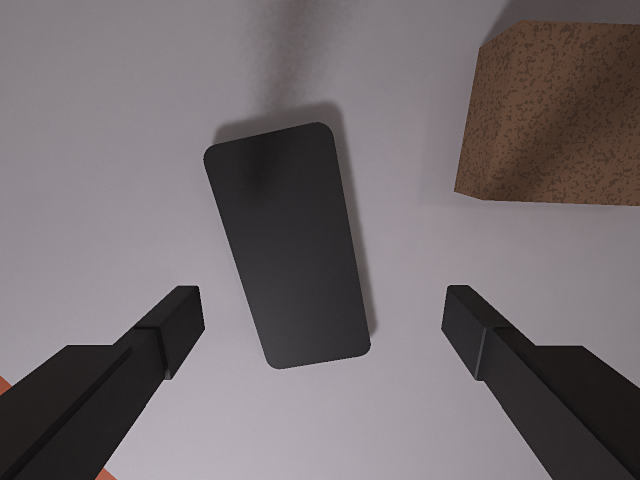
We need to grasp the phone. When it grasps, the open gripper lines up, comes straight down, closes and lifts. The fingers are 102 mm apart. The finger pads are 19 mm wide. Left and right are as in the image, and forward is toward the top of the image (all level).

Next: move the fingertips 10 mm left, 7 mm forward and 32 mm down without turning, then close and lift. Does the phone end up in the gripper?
No.
